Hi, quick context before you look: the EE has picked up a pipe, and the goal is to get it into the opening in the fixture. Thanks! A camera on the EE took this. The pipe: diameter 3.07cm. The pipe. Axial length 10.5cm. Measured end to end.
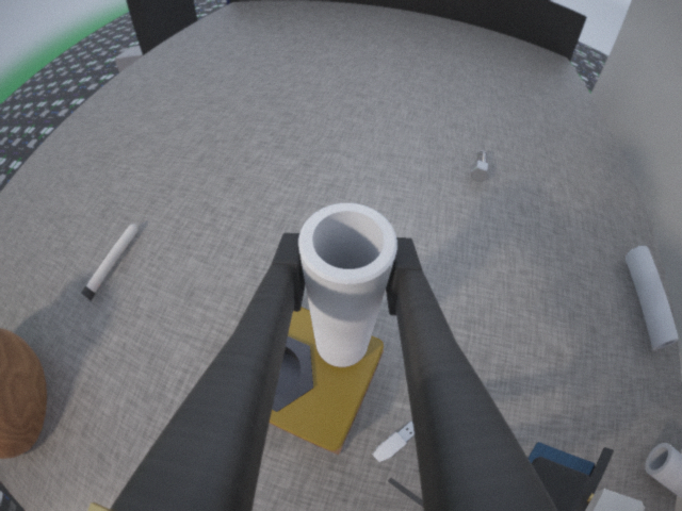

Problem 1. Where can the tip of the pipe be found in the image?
(342, 341)

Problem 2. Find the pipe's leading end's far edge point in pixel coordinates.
(334, 319)

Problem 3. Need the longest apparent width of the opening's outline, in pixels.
52

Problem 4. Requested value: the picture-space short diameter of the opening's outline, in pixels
51

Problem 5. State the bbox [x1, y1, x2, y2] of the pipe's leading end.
[316, 317, 367, 366]

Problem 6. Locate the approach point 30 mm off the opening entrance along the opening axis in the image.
(264, 356)

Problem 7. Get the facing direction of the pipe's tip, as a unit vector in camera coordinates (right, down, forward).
[-0.02, 0.54, 0.84]

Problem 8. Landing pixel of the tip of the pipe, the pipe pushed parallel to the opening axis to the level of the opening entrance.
(341, 344)

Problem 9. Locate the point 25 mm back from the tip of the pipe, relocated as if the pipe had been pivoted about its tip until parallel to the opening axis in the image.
(342, 327)

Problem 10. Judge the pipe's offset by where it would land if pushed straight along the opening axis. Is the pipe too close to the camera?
No.

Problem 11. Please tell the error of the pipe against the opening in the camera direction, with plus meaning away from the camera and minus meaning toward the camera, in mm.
+3.4 mm
